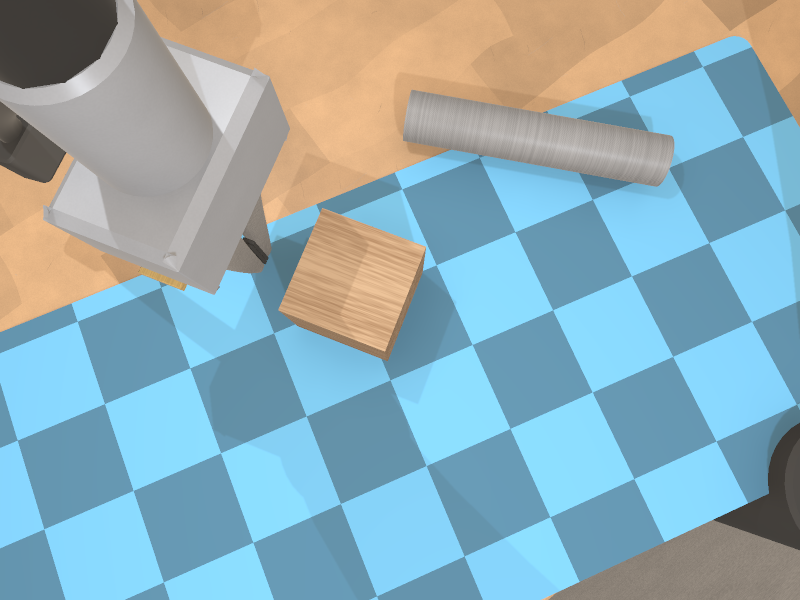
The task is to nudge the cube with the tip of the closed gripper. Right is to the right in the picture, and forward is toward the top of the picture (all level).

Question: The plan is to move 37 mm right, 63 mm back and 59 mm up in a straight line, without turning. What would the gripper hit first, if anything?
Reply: The cube
